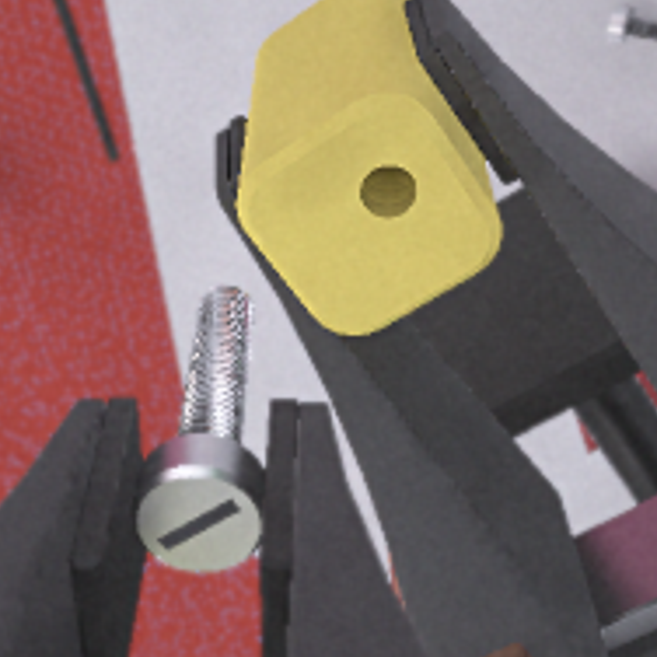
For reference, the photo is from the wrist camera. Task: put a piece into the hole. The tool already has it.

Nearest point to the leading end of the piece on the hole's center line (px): [393, 247]
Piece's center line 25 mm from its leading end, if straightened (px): [204, 482]
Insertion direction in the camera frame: [0.01, -0.58, 0.82]
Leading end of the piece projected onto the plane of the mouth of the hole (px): [234, 249]
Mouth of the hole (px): [388, 192]
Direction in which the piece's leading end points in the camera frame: [0.01, -0.58, 0.82]
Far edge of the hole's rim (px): [387, 218]
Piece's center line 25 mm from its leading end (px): [204, 482]
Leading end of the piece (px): [226, 308]
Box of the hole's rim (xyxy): [360, 165, 417, 217]
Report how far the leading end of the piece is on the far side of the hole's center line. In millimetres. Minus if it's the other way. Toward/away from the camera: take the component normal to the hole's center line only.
6
